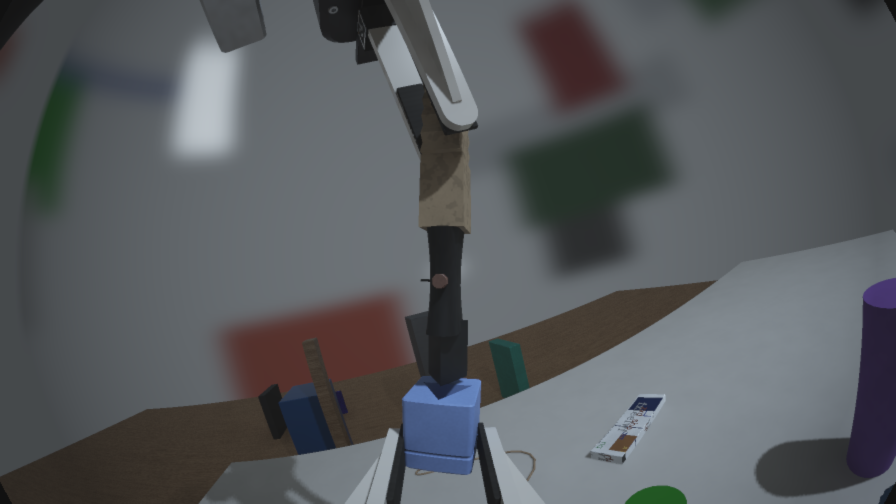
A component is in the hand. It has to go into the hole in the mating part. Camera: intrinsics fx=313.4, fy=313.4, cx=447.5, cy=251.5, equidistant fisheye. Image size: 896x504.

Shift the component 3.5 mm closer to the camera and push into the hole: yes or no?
Yes. It's already straight, so go ahead.
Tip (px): (445,378)
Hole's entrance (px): (444,389)
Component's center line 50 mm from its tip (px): (446,225)
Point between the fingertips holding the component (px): (449,148)
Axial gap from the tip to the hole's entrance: 2.3 mm
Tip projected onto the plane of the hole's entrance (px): (445,385)
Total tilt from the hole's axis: 0°
